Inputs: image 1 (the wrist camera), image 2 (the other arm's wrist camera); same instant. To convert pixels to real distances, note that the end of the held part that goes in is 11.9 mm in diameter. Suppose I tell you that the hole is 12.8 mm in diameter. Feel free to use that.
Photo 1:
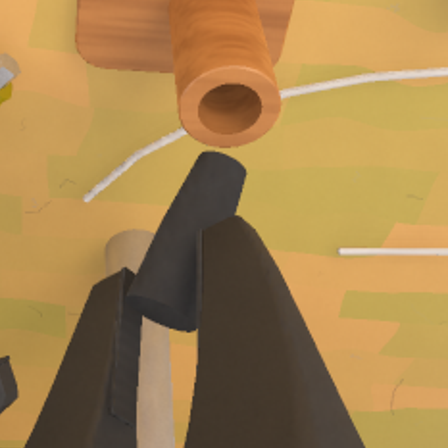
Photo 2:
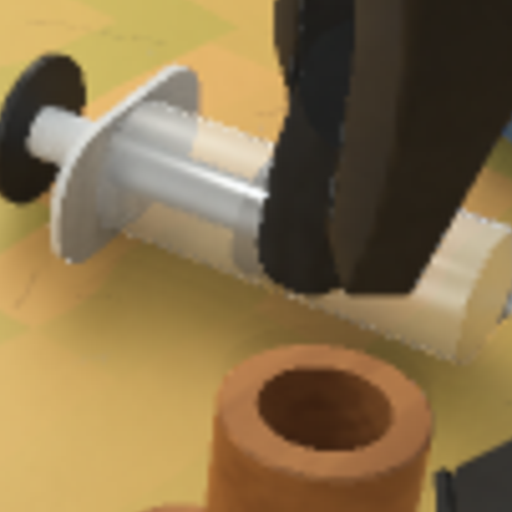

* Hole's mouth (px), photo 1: [229, 109]
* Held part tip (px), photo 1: [222, 165]
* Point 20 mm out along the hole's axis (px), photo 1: [241, 177]
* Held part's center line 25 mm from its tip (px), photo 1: [170, 290]
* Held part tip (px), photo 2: [308, 247]
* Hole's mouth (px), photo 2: [324, 408]
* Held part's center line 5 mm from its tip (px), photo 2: [319, 224]
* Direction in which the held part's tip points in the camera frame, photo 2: [-0.07, 0.34, 0.94]
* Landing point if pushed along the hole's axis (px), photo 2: [286, 418]
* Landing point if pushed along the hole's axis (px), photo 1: [212, 101]

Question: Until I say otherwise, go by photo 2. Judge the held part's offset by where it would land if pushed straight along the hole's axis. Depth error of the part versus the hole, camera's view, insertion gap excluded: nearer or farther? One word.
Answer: nearer

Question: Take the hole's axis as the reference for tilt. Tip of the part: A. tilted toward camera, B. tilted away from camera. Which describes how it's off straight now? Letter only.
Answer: B

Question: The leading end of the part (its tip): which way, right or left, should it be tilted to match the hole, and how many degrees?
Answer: Right, 8°

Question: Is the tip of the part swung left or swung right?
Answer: It's swung left.

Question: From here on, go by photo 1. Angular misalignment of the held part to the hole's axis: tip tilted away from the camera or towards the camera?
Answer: Towards
